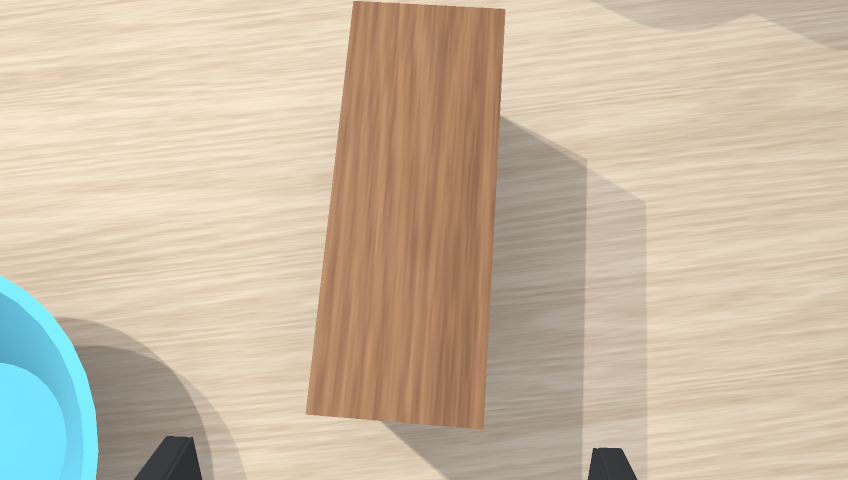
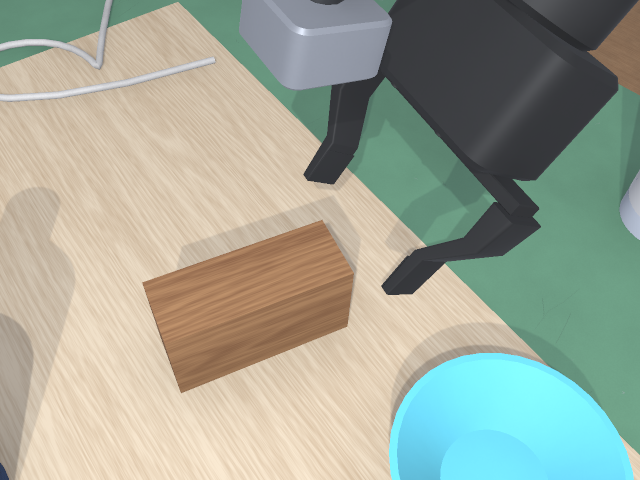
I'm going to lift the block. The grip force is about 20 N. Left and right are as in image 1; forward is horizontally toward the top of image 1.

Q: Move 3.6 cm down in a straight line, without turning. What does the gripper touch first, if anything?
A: Nothing
